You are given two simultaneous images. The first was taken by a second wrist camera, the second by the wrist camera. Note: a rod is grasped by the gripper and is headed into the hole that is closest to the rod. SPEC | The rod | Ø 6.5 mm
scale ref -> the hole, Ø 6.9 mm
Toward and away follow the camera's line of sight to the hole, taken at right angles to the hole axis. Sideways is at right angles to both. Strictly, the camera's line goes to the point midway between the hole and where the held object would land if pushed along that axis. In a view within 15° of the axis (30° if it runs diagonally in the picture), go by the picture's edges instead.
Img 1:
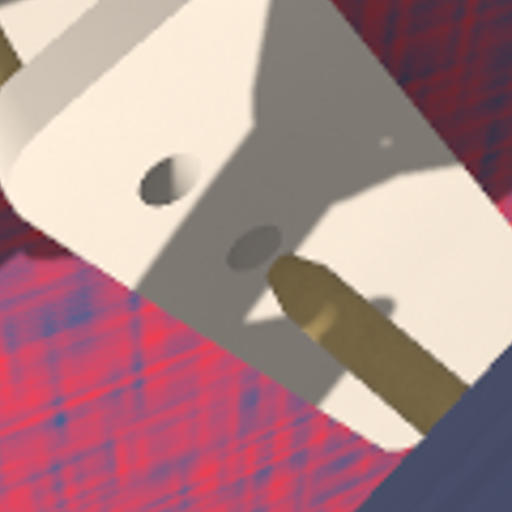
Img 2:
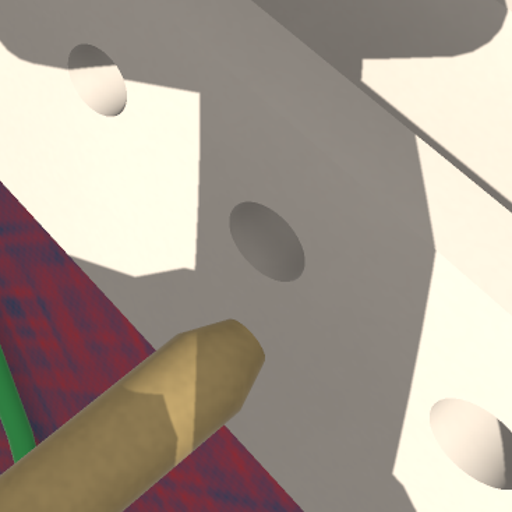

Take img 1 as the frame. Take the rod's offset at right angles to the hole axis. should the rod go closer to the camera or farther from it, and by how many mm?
farther from the camera, 4.4 mm

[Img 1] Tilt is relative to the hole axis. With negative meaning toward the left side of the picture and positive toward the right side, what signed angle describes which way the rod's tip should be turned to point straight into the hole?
+11.7°

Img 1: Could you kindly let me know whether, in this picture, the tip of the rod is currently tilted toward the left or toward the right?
The tip is tilted toward the left.

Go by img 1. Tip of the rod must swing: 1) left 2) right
2
